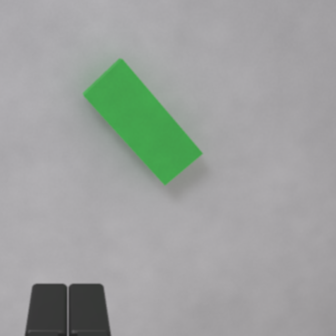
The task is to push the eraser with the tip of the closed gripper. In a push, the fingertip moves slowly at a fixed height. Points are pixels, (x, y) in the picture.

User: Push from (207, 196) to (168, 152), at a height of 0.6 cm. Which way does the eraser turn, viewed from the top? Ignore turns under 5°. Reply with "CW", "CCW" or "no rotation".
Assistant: no rotation
